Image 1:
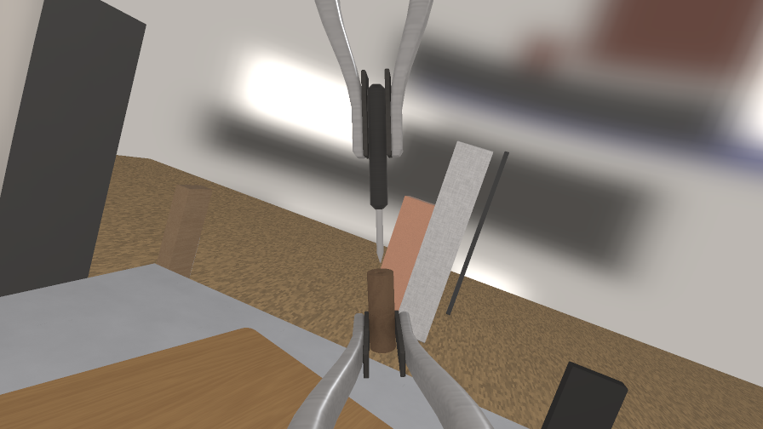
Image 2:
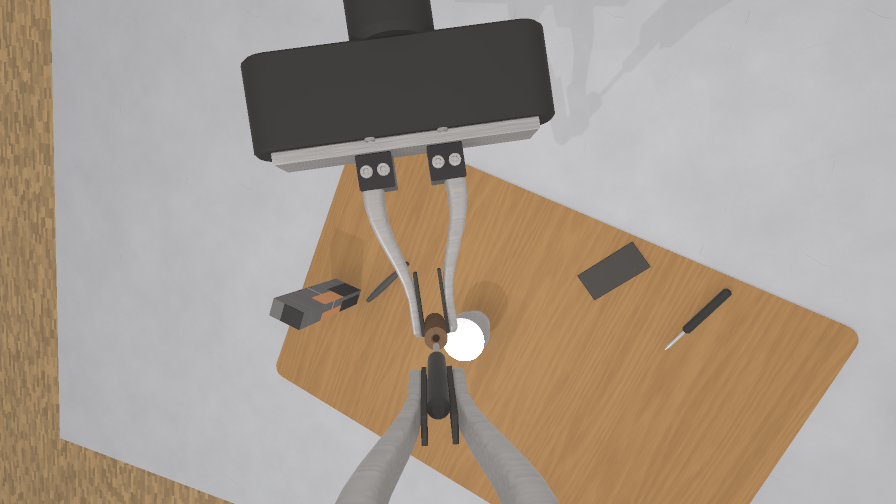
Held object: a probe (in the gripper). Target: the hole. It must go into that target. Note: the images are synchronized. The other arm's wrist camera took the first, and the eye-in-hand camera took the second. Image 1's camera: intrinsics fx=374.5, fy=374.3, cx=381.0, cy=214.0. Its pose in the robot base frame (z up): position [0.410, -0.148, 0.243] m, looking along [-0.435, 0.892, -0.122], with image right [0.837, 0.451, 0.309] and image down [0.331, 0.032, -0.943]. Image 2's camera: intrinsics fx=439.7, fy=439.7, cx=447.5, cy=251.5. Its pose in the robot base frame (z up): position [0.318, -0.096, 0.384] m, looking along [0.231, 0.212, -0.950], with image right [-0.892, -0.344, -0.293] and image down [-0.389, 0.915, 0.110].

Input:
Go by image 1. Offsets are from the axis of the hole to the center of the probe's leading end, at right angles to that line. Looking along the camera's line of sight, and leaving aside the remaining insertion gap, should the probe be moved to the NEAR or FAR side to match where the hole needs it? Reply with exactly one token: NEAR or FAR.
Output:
NEAR
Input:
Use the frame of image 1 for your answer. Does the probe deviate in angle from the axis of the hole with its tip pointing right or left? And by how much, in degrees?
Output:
1° left
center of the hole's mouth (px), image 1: (380,272)
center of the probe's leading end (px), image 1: (380,262)
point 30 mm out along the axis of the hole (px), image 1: (377,195)
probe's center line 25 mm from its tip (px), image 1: (378,198)
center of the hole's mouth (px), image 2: (436,338)
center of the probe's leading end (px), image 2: (436,343)
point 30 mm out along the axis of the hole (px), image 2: (437,359)
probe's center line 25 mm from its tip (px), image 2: (436,362)
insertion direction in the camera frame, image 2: [-0.05, -0.07, 1.00]
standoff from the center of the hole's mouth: 4 mm
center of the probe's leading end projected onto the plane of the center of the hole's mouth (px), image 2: (435,341)
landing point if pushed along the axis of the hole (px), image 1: (380,271)
